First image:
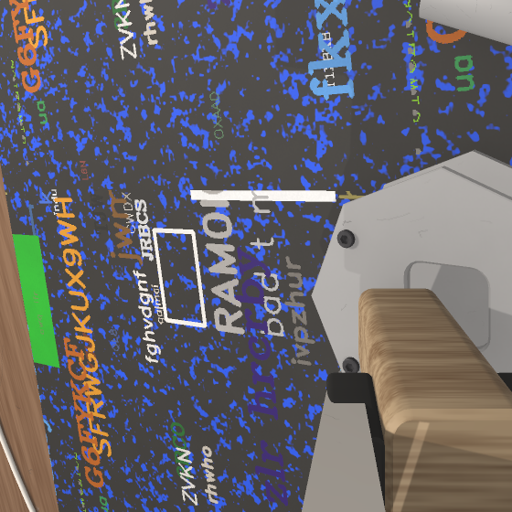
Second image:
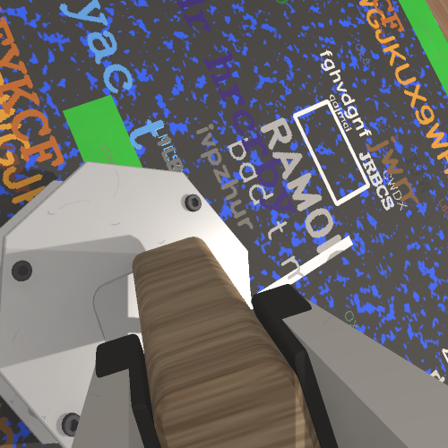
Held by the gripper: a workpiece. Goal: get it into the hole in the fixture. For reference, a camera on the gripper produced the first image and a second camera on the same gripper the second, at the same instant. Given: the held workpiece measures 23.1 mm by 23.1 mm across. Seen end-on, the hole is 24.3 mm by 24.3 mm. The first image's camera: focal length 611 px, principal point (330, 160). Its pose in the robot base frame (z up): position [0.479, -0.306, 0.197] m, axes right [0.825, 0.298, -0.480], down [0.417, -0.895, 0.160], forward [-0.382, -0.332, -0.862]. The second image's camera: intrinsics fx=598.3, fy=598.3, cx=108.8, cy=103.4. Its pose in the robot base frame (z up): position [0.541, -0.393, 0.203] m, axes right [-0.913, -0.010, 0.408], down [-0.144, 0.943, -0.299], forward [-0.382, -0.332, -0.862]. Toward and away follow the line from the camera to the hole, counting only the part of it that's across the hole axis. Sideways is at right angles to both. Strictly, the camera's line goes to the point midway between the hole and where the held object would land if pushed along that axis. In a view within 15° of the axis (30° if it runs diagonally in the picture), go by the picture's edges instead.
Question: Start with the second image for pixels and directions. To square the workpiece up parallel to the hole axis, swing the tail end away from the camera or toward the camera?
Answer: Away

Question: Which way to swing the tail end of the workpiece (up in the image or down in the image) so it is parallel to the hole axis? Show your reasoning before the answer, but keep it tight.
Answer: Tip at (177, 280)
50 mm back along its center line: (203, 349)
If it were straight, that would be at (288, 270)
The difference has a component of 75.2 px down in the image
At about 4.82 px/mm, that's 75.2 / 4.82 = 15.6 mm
Its tail end leans asin(15.6 / 50) = 18° that way, so its tip points up in the image
Final answer: Up

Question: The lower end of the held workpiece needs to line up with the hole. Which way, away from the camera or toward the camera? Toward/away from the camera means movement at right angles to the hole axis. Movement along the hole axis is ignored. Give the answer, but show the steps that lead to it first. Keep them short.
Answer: The second image: tip at (177, 280), hole at (139, 316)
The first image: tip at (397, 327), hole at (445, 306)
Let g be the gap along the axis, d the offset away from the second image's camera, and s the offset downward in the second image
s ≈ -9.7 mm
In the second image it looks 11.1 mm out along the axis: 0.45 g + 0.89 d + 0.05 s = 11.1
In the first image it looks -6.4 mm across the axis (right is positive): -0.95 d - 0.3 s = -6.4
Solving: g = 6.4 mm, d = 9.8 mm
Final answer: Toward

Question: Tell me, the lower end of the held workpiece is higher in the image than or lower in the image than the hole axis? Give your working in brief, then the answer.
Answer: Tip at (177, 280), hole at (139, 316)
Gap along the axis ≈ 6.4 mm
Pushed straight in, it lands at (166, 281)
Its miss has a component of 33.9 px up in the image
Scale that way ≈ 3.49 px/mm
Offset = 33.9 / 3.49 = 9.7 mm
Final answer: Higher

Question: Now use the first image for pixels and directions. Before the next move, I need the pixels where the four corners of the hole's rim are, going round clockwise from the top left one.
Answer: (405, 261), (487, 272), (487, 354), (407, 338)

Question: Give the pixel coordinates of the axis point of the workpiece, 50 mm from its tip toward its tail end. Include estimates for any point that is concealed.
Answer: (423, 391)

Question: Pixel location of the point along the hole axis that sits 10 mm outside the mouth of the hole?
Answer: (434, 320)

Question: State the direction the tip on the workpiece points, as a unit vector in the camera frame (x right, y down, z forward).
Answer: [0.00, 0.00, 1.00]

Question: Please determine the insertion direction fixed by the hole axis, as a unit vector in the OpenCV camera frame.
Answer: [0.48, -0.16, 0.86]

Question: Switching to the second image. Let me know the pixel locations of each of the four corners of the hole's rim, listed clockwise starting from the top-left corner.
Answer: (90, 292), (158, 262), (186, 340), (119, 376)

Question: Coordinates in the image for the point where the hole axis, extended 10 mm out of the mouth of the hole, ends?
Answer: (155, 316)

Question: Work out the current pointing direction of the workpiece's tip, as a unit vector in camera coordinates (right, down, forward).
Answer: [0.00, 0.00, 1.00]

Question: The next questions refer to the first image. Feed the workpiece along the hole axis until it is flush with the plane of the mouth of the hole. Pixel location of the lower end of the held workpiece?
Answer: (405, 318)
